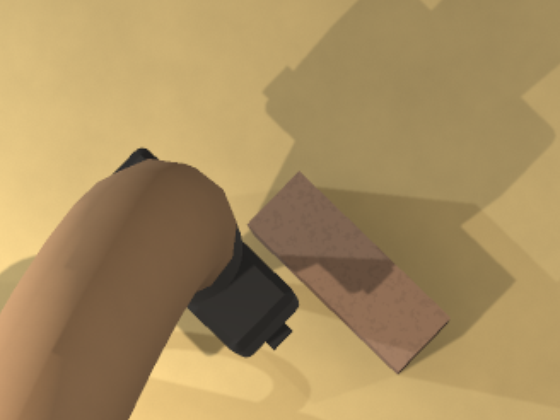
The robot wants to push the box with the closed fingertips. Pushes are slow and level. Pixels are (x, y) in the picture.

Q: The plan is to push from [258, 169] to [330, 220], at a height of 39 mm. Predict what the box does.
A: It slides, and turns clockwise by about 10° (seen from above).
